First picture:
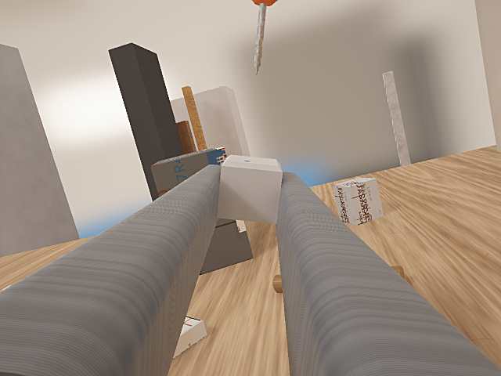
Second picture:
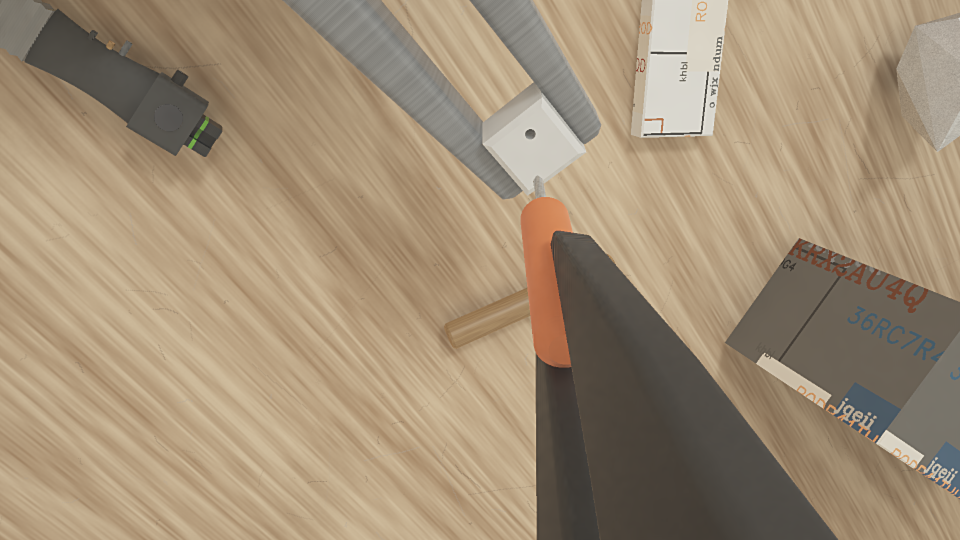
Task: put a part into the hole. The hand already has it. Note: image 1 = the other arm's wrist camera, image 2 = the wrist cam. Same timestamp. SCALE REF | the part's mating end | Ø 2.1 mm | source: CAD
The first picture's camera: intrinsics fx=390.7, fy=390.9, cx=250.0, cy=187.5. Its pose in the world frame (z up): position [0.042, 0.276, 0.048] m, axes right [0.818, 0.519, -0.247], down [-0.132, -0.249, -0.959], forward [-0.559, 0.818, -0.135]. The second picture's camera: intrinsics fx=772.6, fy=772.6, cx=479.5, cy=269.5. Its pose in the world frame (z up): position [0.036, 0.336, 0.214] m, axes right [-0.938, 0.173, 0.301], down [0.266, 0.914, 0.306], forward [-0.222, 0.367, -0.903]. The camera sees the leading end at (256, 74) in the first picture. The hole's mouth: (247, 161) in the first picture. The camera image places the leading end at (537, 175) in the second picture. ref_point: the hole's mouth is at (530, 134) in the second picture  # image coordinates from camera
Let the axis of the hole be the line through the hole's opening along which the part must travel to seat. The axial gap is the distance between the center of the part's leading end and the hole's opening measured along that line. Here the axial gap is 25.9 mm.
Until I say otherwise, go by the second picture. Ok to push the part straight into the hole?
Yes. It's lined up and straight, so push it straight in.
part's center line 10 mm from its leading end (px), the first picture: (259, 39)
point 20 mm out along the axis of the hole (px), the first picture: (254, 94)
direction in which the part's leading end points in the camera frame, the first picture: [-0.10, 0.97, 0.21]
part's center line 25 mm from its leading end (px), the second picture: (546, 227)
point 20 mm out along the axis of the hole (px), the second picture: (535, 164)
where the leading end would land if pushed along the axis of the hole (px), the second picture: (530, 134)
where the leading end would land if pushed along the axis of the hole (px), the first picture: (247, 161)
